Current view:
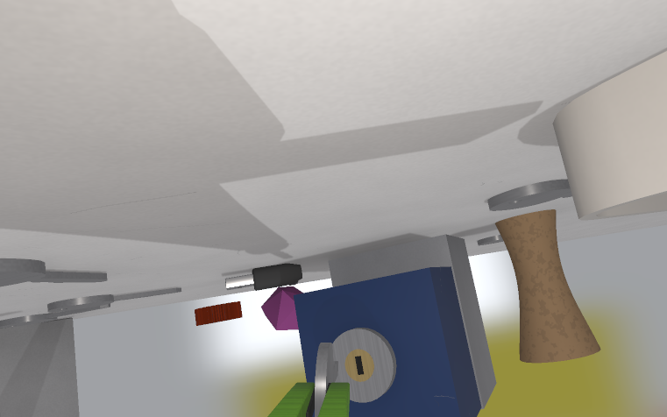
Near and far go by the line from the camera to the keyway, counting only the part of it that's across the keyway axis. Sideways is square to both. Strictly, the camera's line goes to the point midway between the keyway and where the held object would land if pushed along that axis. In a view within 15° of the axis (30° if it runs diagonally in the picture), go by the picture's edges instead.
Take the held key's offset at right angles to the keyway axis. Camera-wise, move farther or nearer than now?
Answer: Nearer
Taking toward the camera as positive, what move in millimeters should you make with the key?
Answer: 2.8 mm
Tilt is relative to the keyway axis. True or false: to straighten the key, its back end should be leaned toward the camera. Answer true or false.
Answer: false
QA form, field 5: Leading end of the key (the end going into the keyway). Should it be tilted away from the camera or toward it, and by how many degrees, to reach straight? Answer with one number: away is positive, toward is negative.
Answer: -20.1°
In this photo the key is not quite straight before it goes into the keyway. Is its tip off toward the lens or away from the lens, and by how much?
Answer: Away from the lens, 20.1°
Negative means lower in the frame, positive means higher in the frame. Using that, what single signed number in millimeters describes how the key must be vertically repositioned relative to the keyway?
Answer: -3.9 mm
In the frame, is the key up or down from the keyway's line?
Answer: It's up from the line in the frame.
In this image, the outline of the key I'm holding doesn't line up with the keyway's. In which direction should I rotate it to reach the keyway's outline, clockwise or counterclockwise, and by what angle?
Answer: Counterclockwise, 10.8°.
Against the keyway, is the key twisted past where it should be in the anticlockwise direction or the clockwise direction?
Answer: clockwise
